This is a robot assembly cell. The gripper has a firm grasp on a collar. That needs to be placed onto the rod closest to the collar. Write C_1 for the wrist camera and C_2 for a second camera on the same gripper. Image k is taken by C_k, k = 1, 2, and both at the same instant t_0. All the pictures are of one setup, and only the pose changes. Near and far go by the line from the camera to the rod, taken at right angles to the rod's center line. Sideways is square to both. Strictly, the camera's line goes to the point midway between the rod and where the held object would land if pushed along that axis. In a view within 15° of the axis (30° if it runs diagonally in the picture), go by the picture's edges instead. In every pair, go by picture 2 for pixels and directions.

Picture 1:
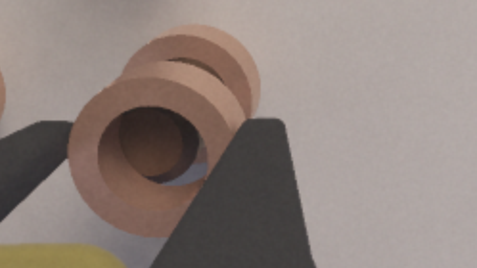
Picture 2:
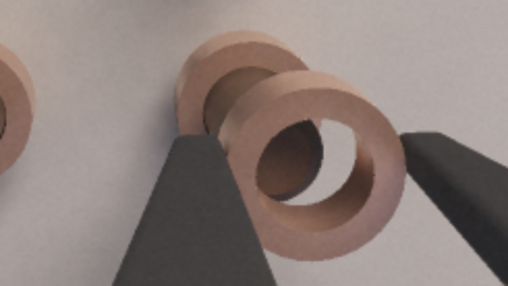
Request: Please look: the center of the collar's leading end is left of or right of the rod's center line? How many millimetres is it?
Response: right, 4 mm
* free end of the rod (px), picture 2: [274, 158]

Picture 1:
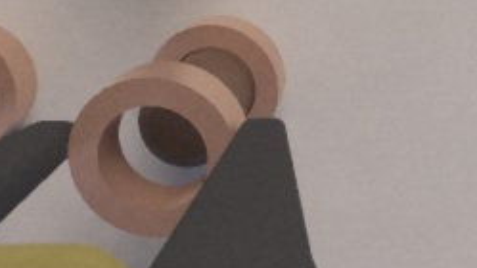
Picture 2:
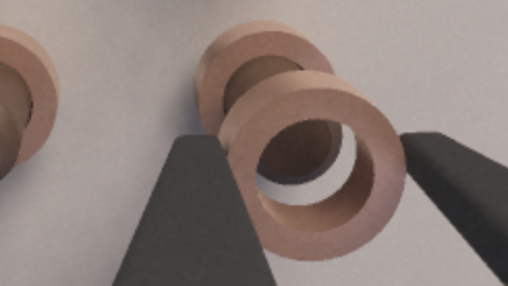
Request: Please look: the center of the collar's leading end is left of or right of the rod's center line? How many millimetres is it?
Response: 0 mm
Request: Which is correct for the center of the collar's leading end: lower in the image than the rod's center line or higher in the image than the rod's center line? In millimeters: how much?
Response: 0 mm
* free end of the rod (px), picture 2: [295, 141]

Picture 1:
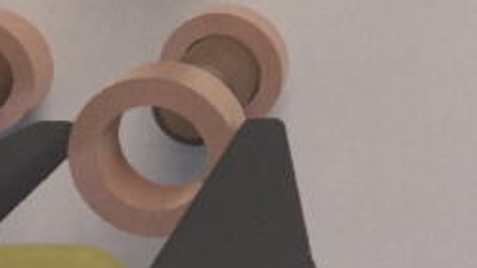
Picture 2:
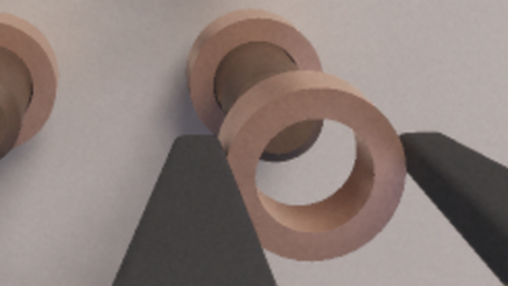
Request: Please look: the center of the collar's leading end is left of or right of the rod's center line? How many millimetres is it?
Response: 0 mm
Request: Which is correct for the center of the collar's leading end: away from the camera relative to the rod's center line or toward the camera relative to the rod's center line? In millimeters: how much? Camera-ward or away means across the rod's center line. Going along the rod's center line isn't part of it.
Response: 0 mm
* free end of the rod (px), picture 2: [279, 121]

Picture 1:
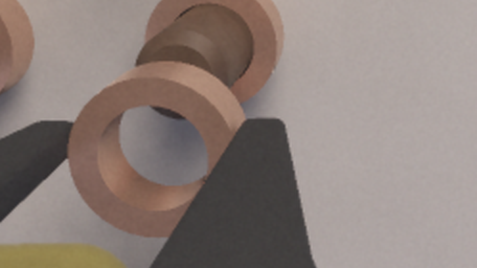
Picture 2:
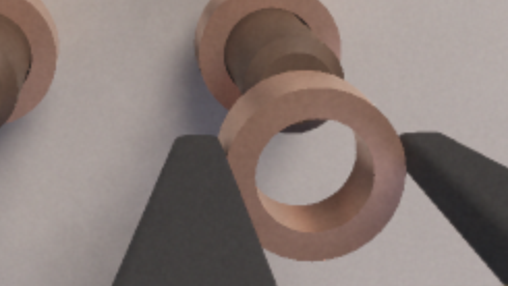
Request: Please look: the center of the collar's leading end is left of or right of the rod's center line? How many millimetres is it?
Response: 0 mm
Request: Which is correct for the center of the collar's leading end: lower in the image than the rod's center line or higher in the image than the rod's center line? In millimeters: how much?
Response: lower, 8 mm
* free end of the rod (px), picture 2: [296, 88]

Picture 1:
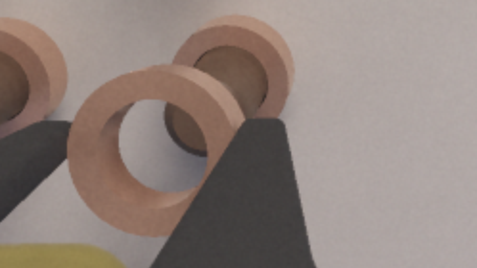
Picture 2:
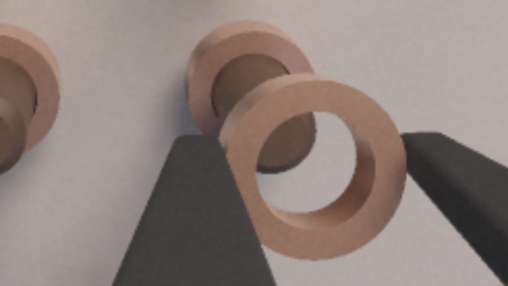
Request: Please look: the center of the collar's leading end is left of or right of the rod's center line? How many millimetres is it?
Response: right, 2 mm
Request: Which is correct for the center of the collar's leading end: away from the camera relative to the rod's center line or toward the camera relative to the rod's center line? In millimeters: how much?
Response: toward, 4 mm
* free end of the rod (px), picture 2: [273, 135]
